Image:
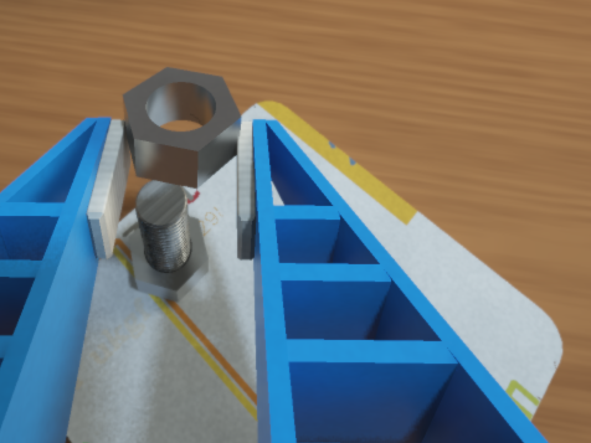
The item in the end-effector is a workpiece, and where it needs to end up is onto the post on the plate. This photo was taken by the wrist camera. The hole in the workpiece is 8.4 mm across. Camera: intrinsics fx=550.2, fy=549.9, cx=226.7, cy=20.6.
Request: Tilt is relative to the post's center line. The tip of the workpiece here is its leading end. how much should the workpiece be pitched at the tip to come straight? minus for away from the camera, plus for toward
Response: -12°

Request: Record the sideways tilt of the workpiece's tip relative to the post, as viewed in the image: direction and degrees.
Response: Left, 4°

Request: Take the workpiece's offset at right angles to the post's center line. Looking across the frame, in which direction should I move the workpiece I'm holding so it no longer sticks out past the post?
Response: To the left.

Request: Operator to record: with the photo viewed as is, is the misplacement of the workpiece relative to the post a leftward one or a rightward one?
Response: Rightward
